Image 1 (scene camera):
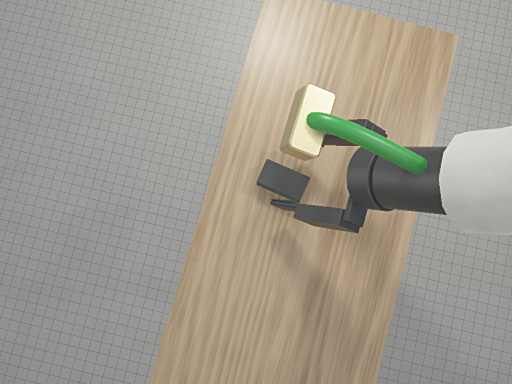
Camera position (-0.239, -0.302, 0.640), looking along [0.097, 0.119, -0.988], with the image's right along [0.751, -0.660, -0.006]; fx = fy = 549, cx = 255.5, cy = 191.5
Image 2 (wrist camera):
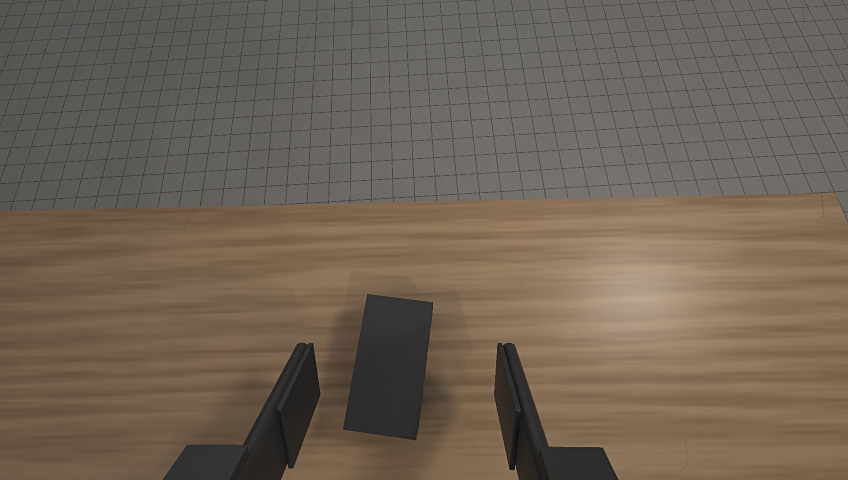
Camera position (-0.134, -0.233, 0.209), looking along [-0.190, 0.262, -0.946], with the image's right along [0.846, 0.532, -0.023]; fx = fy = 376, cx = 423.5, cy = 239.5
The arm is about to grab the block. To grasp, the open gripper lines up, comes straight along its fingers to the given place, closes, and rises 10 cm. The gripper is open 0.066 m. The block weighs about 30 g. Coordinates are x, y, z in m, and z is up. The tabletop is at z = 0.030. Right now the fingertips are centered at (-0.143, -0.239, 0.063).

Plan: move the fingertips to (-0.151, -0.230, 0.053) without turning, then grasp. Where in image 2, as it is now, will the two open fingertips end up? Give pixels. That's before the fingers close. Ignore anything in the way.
(320, 338) and (483, 338)

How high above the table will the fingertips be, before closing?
0.023 m

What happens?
It's held firmly, and lifts cleanly.

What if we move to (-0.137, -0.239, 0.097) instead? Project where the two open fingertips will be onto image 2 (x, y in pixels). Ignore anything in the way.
(297, 380) and (533, 381)

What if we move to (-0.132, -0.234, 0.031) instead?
(363, 373) and (511, 373)
